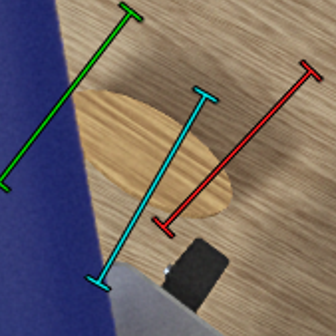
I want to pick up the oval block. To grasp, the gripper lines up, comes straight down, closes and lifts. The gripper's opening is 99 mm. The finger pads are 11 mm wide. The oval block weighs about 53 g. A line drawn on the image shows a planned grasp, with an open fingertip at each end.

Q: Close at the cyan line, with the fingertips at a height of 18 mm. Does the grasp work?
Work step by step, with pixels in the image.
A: Open fingertips: (97, 283) and (205, 94)
Way in: clear.
The fingers overlap it by 18 mm from their tips.
Width at the pads: 35 mm
Once gripped, the pads press on it about 5° from head-on.
Weight: about 53 g
Center of mass: (147, 155), 10 mm horizontally from the middle of where it's gripped
The pads can hold that.
Answer: Yes.
